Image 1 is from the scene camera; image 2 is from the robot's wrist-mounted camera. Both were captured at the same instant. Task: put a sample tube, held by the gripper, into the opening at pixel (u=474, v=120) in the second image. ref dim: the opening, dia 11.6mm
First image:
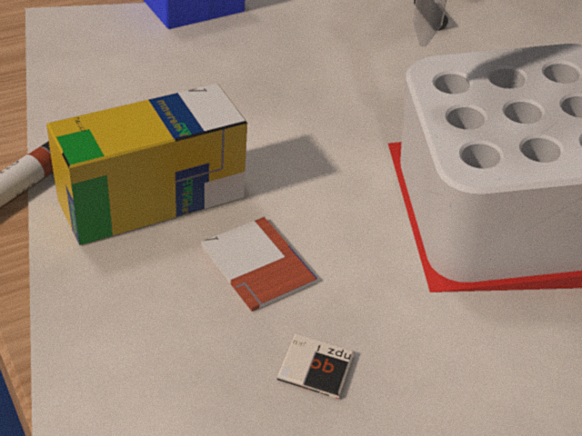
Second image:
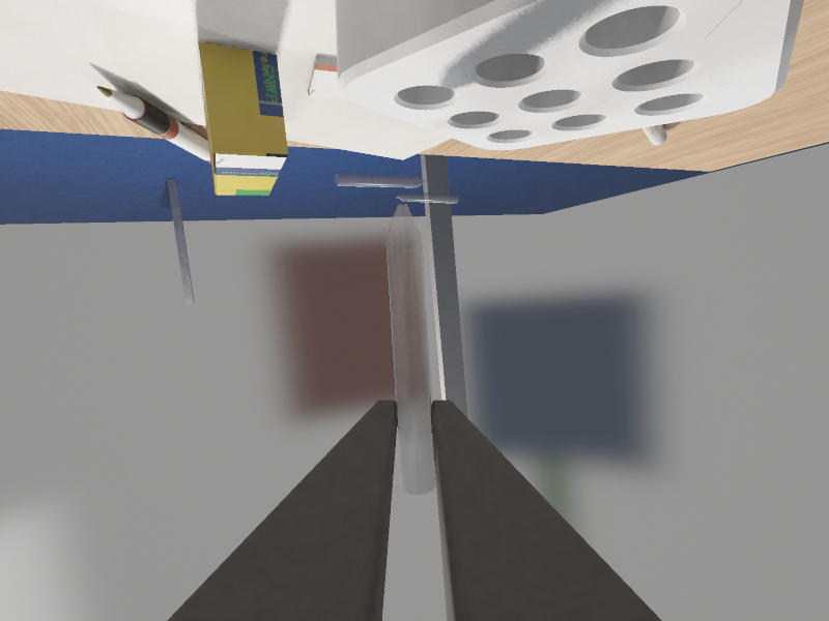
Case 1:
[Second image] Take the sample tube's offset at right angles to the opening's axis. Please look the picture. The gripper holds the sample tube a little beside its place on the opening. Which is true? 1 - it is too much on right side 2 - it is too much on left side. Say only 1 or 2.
2

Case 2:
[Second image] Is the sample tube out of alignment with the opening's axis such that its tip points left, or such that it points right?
left

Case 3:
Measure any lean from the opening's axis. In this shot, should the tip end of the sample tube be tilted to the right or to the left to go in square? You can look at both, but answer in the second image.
It should be tilted to the right.

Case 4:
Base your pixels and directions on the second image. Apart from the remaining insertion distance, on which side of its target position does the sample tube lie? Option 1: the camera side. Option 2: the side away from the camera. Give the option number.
1

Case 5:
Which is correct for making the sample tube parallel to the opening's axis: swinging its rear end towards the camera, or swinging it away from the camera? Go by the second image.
away

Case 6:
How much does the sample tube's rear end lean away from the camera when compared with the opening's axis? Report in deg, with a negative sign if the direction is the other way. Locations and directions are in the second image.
-5
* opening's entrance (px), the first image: (466, 116)
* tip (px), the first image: (423, 45)
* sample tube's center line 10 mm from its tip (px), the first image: (428, 16)
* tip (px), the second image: (402, 204)
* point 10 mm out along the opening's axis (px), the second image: (473, 164)
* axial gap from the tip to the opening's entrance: 19.7 mm
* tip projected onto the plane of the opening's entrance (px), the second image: (401, 119)
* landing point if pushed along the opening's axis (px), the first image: (419, 96)

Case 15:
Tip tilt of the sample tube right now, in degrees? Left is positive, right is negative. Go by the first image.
+5°

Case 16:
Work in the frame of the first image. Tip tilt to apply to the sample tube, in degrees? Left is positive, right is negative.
-5°
